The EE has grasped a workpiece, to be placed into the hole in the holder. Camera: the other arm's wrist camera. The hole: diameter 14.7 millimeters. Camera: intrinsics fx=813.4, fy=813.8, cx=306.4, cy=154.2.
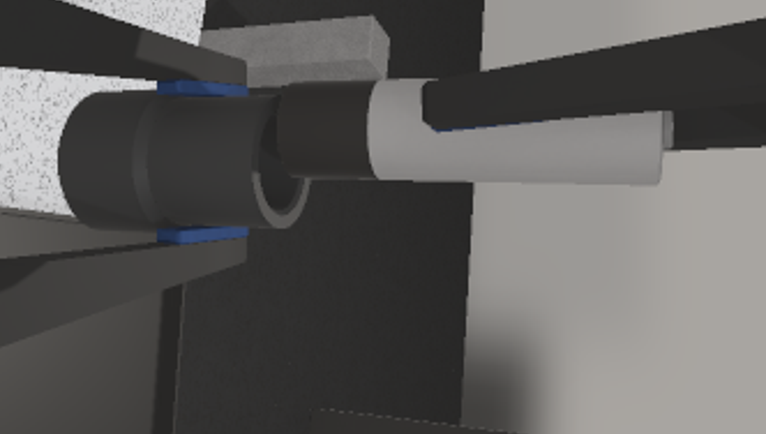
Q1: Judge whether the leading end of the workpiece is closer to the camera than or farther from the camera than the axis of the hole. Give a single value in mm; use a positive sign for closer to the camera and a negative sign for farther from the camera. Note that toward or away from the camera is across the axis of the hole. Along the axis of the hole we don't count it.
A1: -0.4

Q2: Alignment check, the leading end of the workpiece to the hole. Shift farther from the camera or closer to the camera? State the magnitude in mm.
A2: 0.4 mm closer

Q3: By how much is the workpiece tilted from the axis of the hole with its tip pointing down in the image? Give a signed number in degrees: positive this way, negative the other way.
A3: -1

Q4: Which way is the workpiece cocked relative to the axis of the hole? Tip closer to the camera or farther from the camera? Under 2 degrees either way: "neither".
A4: closer

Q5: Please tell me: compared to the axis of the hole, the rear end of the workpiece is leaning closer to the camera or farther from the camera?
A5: farther
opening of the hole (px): (283, 161)
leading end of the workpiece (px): (293, 129)
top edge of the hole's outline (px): (283, 112)
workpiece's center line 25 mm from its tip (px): (462, 129)
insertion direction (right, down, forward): [-0.91, 0.00, 0.42]
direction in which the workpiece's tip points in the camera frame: [-0.94, -0.01, 0.35]
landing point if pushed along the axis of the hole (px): (284, 129)
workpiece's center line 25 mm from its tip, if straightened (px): (460, 127)
